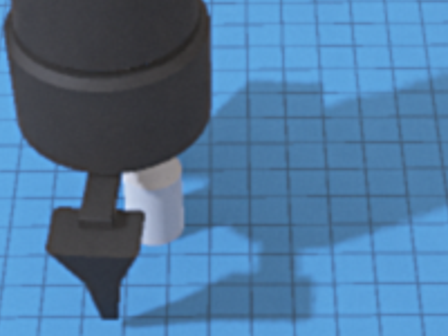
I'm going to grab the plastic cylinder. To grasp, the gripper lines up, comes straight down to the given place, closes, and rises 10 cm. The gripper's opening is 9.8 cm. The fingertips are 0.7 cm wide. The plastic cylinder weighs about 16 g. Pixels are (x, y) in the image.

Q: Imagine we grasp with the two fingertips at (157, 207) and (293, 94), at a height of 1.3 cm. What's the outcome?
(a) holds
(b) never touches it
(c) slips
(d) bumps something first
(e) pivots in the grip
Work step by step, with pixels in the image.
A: Way in: a finger hits the plastic cylinder at (146, 173).
Answer: d
